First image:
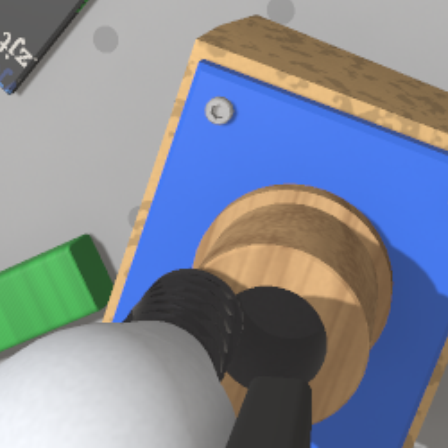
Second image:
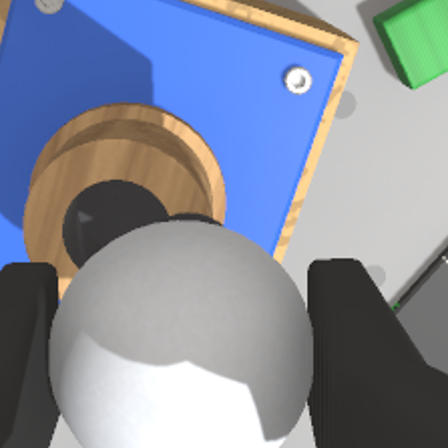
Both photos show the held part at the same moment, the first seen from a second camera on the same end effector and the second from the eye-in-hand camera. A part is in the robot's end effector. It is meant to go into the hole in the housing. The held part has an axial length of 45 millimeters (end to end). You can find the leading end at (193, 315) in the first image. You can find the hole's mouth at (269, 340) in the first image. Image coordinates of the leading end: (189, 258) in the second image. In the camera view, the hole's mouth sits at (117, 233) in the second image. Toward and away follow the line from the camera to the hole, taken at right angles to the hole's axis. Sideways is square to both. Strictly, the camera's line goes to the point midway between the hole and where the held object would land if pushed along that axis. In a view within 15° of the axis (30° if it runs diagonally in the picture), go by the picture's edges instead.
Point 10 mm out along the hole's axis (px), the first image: (252, 385)
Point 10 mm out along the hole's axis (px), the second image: (109, 257)
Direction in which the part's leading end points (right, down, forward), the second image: [-0.02, -0.29, 0.96]
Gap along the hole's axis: 1.2 mm
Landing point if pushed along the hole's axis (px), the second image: (189, 255)
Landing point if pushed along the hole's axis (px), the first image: (196, 311)

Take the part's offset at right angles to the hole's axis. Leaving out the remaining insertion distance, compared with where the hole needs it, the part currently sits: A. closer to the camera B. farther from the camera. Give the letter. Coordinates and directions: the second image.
B

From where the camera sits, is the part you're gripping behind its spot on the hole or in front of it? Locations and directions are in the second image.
Behind
